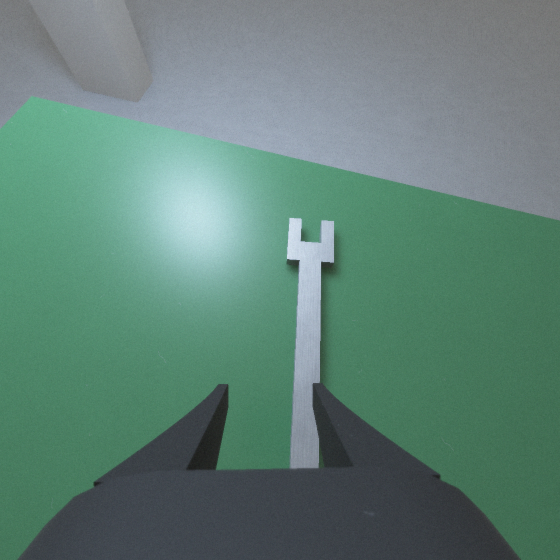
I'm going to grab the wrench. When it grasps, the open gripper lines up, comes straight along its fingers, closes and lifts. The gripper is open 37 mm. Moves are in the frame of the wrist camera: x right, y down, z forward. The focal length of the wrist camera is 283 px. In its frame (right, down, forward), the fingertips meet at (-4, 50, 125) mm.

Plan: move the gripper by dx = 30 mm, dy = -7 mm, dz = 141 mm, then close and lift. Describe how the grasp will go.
It's held firmly, and lifts cleanly.

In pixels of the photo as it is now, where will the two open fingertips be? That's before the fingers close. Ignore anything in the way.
(288, 326) and (327, 326)

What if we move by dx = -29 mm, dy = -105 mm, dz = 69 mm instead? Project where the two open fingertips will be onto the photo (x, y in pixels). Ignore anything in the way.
(204, 200) and (258, 201)

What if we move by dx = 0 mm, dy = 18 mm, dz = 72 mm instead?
(247, 378) and (300, 378)
